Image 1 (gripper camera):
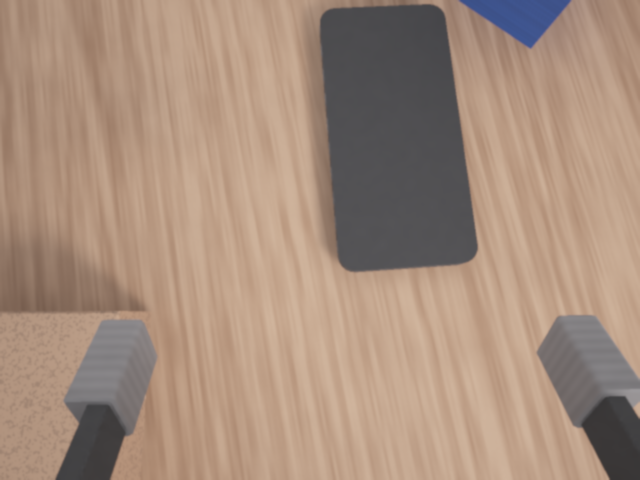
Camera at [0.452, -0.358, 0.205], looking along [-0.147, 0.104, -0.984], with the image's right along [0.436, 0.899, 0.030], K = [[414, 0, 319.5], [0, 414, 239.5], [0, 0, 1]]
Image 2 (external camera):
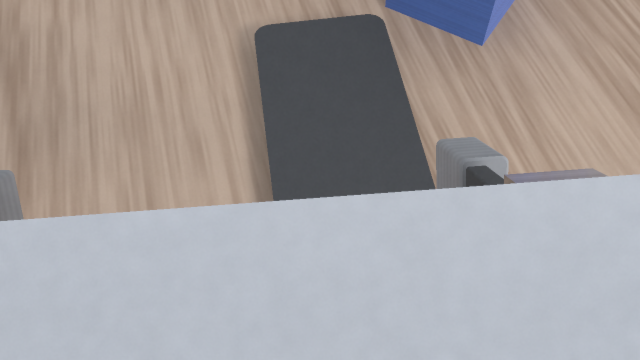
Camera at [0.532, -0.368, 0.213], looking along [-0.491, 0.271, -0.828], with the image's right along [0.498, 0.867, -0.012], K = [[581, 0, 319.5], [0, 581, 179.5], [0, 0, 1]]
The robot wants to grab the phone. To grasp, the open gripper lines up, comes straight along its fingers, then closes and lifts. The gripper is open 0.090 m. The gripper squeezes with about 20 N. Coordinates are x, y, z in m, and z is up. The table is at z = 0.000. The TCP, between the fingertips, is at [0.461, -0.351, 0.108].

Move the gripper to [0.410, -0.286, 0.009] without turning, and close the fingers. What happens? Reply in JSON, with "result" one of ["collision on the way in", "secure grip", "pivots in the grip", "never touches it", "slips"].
{"result": "secure grip"}

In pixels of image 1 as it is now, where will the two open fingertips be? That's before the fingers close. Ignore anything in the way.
[310, 172] and [490, 172]

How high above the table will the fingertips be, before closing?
0.009 m

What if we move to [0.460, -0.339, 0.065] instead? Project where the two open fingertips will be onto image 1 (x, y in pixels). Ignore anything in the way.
[232, 311] and [501, 309]

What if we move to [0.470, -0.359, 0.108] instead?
[132, 392] and [536, 386]

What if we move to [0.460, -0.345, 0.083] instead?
[202, 318] and [511, 315]

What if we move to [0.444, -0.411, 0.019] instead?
[81, 352] and [292, 349]

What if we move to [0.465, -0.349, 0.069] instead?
[209, 338] and [490, 335]

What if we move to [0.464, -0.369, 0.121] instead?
[45, 398] and [516, 391]
